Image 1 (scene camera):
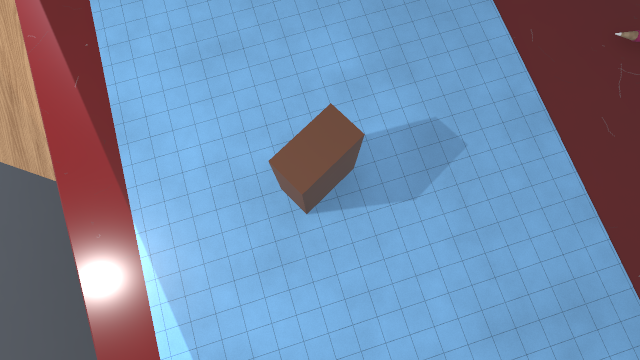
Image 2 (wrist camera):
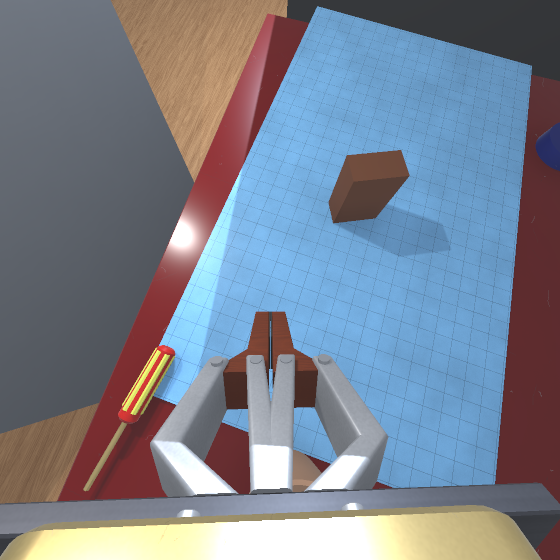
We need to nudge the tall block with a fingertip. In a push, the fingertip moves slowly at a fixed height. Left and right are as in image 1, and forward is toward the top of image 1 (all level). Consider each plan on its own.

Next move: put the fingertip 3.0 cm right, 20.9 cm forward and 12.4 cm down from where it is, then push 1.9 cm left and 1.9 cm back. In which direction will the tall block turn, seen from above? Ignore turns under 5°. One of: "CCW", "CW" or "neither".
CW

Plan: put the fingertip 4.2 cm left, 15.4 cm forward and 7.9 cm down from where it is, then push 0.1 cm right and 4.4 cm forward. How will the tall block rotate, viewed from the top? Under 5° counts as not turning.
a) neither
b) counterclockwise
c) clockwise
c

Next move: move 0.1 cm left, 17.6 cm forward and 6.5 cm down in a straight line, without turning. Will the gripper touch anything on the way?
Yes.

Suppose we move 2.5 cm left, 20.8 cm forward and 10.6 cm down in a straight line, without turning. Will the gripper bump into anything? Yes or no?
Yes

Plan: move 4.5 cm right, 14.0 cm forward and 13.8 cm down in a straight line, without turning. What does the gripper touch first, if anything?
The table
